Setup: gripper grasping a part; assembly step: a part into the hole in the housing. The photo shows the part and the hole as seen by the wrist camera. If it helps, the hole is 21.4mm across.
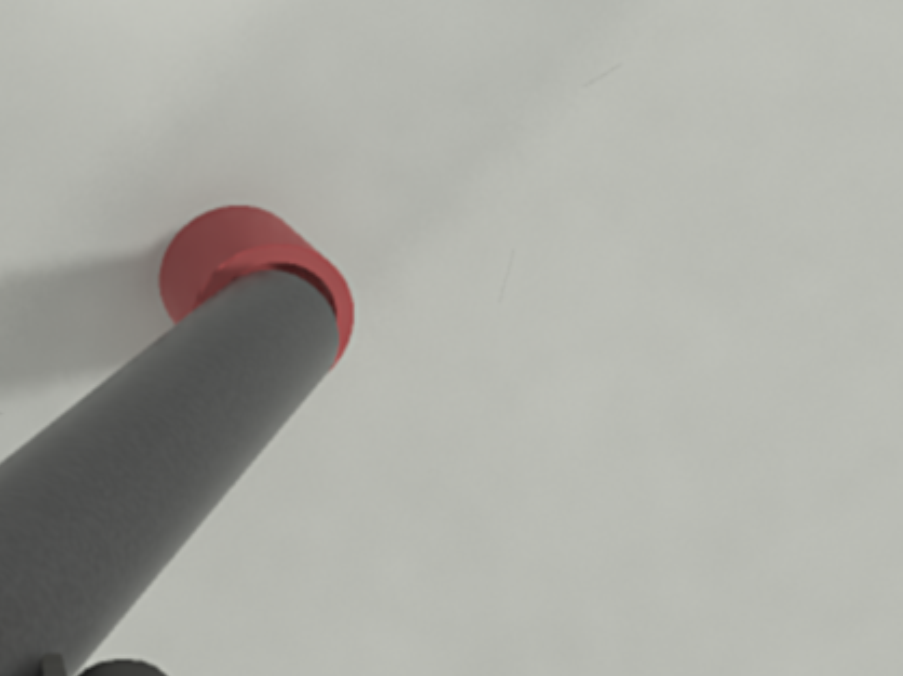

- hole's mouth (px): (273, 323)
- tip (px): (272, 333)
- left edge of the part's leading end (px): (208, 321)
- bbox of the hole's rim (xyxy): [209, 261, 337, 382]
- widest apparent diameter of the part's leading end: 135 px
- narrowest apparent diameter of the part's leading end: 120 px
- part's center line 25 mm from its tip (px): (222, 380)
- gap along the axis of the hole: 6.7 mm
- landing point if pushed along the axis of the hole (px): (260, 318)
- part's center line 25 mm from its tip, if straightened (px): (323, 393)
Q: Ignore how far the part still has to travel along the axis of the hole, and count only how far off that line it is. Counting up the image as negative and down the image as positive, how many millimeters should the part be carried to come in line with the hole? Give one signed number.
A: +0.7 mm
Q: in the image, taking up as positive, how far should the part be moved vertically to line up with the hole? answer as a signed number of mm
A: -0.7 mm
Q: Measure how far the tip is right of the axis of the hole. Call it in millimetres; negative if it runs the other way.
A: -2.2
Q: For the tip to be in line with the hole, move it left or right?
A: right
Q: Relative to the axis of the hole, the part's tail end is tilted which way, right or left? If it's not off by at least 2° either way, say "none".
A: left
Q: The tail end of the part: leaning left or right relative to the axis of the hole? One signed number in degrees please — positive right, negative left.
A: -32.6
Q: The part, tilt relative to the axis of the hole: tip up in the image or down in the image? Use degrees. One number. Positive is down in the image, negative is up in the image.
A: 1.0
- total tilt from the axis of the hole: 32.6°
